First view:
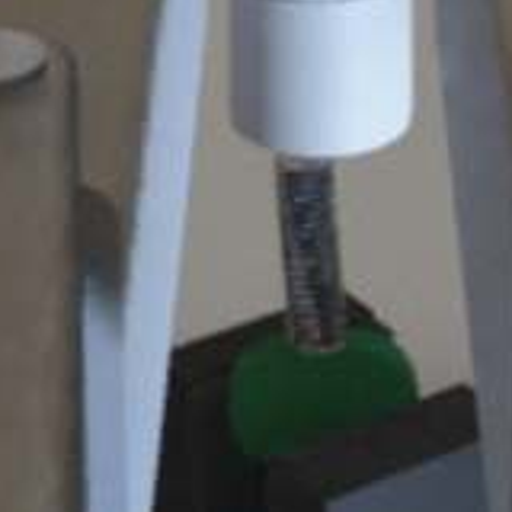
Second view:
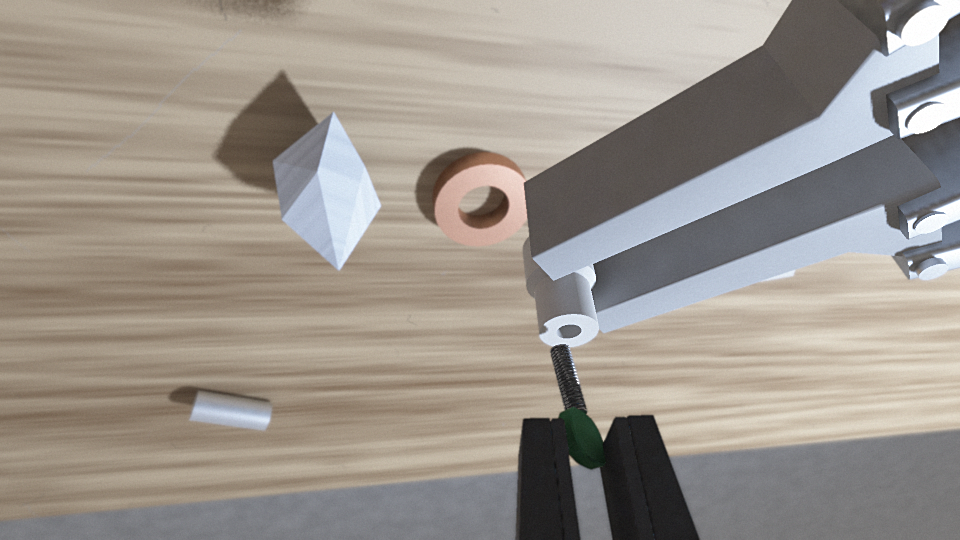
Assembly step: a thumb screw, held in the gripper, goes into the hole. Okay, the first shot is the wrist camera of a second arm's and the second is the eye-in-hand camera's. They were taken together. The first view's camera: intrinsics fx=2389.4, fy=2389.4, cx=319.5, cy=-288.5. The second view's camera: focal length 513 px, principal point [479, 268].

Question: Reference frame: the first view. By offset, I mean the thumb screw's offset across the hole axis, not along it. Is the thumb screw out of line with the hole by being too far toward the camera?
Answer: No

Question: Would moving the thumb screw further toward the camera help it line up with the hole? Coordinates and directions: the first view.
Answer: Yes

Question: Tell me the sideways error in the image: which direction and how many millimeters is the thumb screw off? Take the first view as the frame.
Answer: Left, 1.1 mm

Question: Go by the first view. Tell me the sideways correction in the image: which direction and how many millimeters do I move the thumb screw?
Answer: Right, 1.1 mm

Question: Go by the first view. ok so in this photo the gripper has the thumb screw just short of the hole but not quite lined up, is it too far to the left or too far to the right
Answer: too far to the left

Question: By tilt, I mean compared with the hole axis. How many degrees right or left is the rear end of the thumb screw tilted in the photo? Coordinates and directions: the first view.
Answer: 4° right.

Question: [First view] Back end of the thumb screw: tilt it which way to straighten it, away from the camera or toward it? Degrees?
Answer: Away from the camera, 4°
